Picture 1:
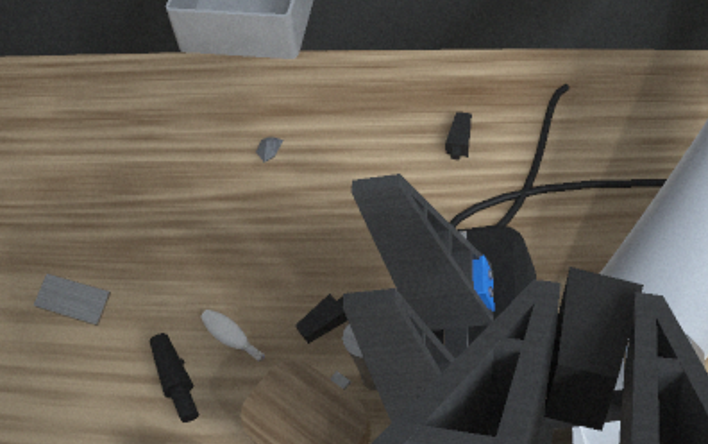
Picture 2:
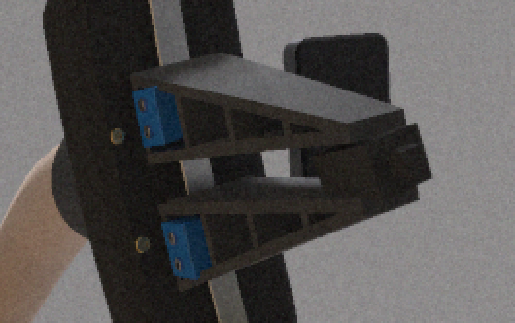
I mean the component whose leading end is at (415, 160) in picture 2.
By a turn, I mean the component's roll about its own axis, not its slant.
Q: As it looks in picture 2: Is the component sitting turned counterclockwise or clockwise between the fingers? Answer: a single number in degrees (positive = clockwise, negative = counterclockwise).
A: -7
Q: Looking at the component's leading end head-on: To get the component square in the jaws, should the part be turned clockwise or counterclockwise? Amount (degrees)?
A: clockwise, 7°
